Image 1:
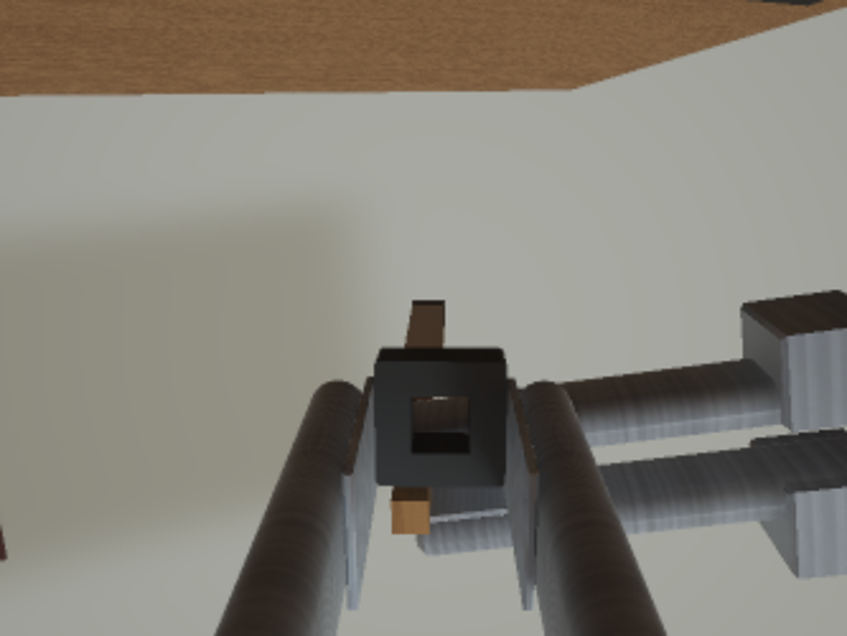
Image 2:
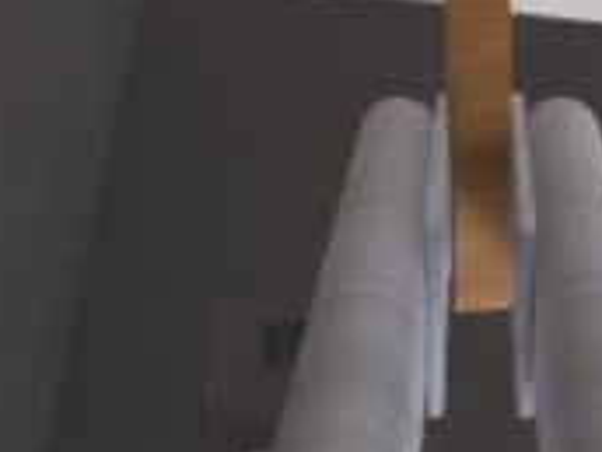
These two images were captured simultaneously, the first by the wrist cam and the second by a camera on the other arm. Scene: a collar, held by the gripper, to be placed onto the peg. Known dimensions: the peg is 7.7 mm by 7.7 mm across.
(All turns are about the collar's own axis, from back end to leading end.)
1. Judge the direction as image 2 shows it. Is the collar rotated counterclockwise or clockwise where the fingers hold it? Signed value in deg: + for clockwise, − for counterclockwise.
0
